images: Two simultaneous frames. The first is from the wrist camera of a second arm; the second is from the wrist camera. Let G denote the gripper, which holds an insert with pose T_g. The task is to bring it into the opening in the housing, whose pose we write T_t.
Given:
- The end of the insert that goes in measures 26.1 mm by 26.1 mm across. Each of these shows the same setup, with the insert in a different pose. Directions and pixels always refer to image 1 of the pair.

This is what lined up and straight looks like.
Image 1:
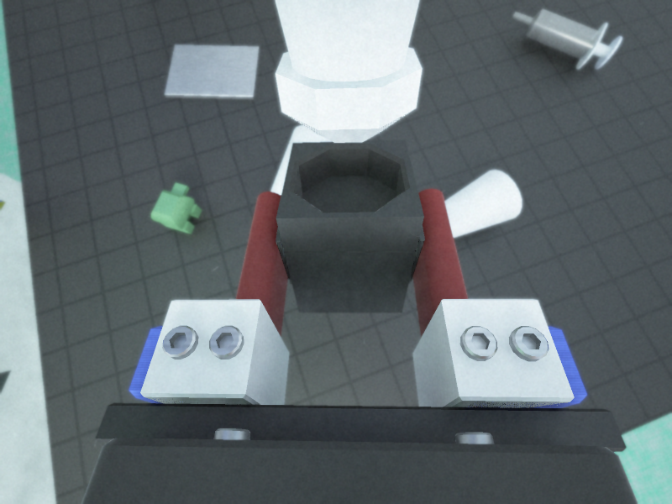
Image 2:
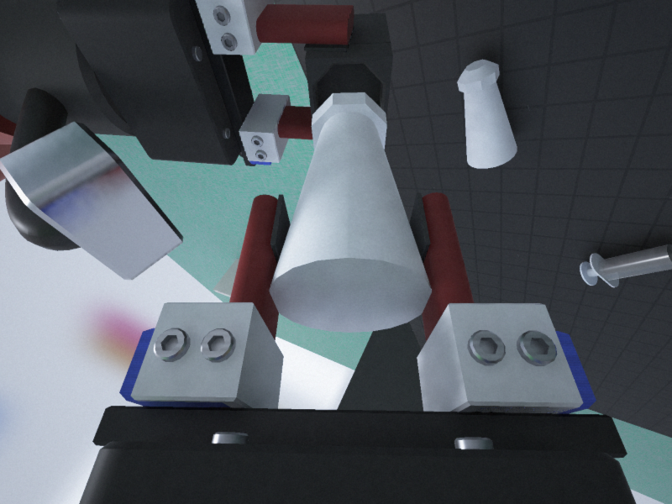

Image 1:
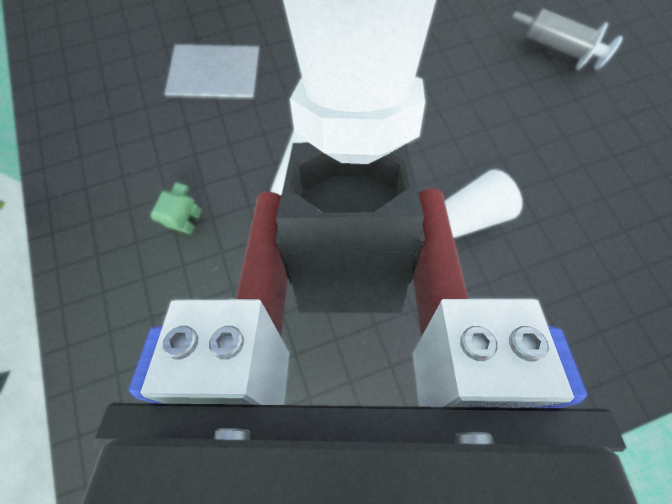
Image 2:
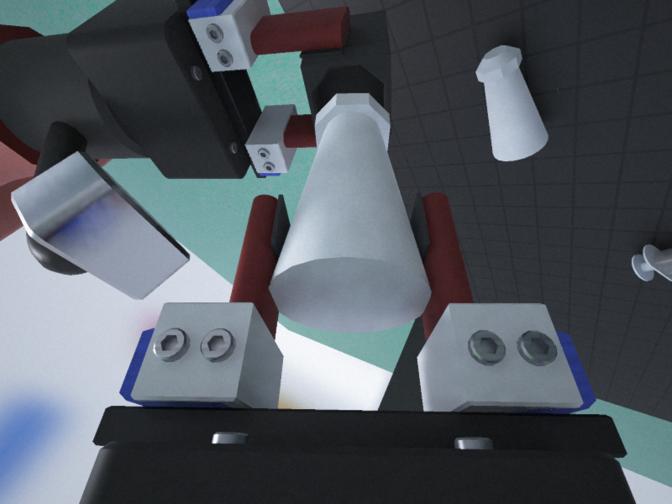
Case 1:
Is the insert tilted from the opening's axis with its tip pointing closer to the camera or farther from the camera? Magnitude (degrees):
0°
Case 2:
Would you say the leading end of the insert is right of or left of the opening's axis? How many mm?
Right, 2 mm
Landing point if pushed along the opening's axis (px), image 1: (357, 171)

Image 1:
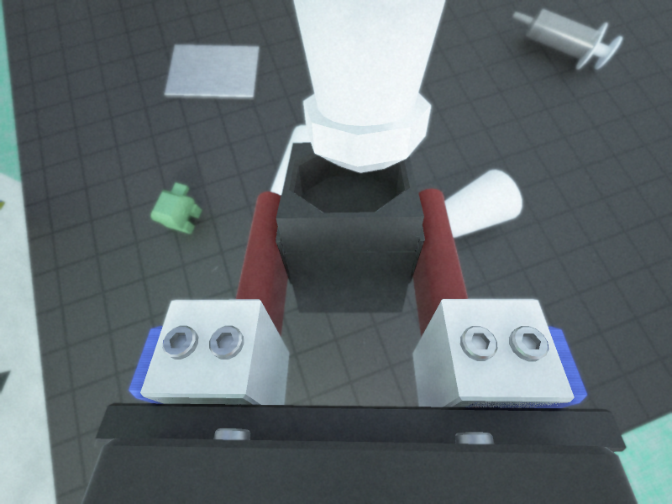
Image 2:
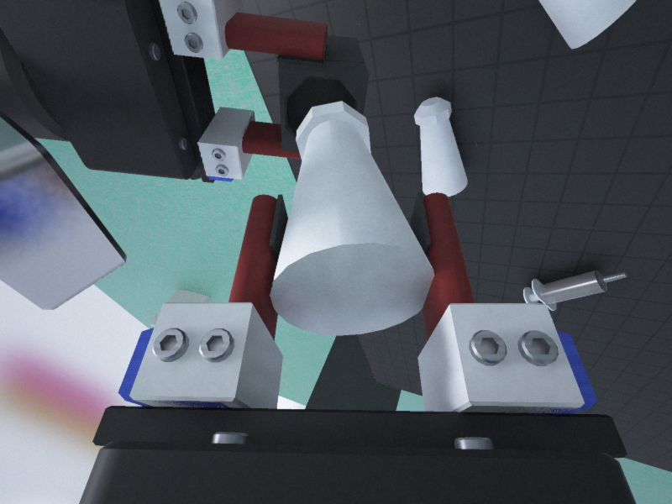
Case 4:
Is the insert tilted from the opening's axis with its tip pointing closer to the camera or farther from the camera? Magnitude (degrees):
0°
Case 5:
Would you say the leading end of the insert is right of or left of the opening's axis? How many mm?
Right, 4 mm
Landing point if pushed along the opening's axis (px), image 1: (363, 164)

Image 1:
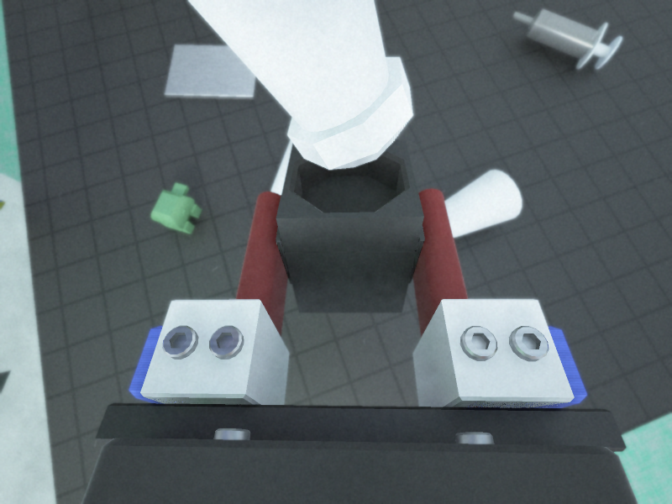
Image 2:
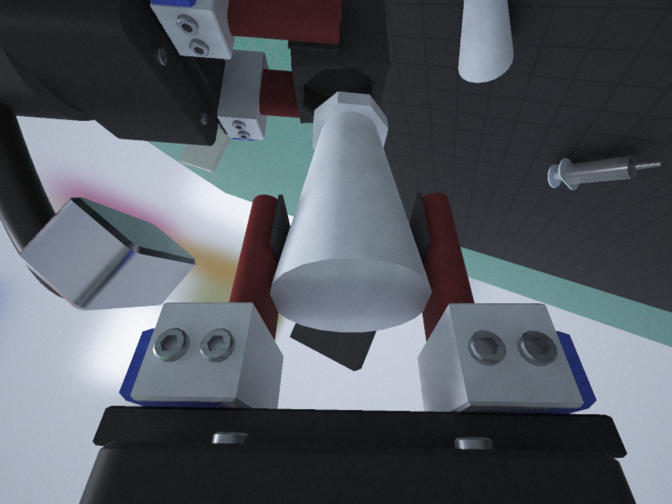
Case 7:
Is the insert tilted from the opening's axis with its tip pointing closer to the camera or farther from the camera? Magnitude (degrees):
Farther, 6°
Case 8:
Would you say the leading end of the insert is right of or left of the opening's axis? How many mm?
Right, 4 mm
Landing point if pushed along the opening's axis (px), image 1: (364, 166)

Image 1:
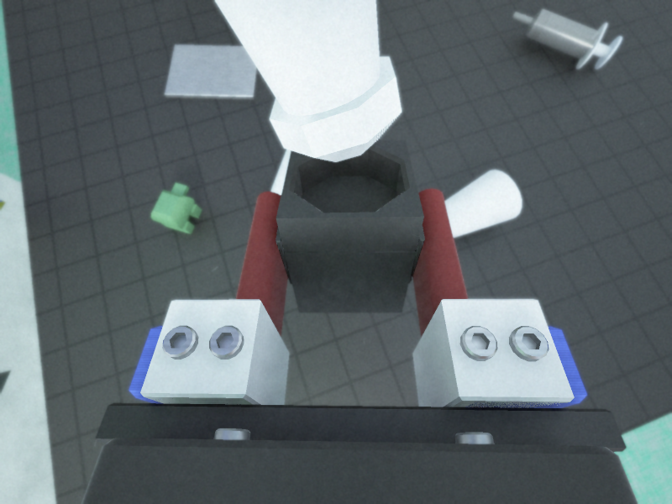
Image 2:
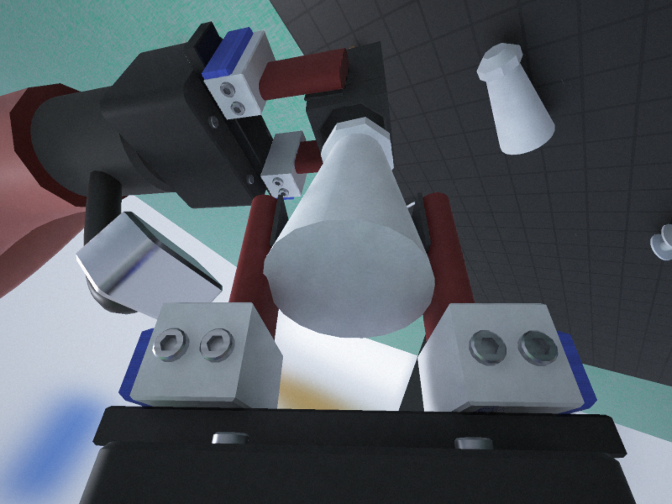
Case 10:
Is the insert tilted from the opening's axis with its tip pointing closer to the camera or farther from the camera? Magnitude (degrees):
Farther, 1°
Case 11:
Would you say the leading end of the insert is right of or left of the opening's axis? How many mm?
0 mm
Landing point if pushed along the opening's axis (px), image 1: (347, 169)
